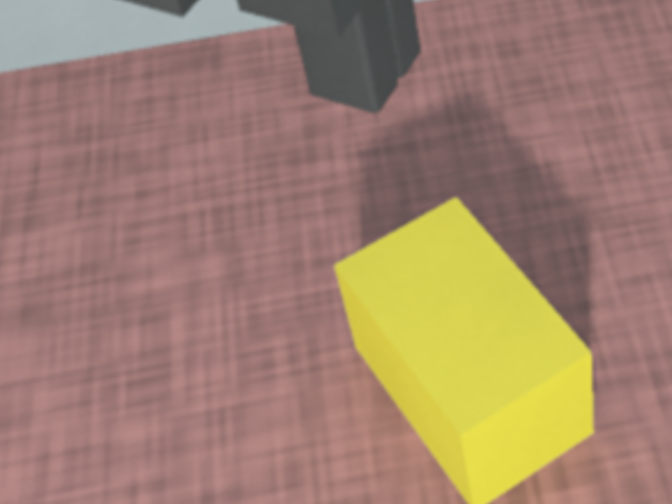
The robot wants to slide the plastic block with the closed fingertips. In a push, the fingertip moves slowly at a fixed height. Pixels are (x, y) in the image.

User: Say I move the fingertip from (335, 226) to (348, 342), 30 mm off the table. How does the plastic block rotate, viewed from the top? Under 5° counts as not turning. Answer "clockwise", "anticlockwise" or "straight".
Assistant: anticlockwise
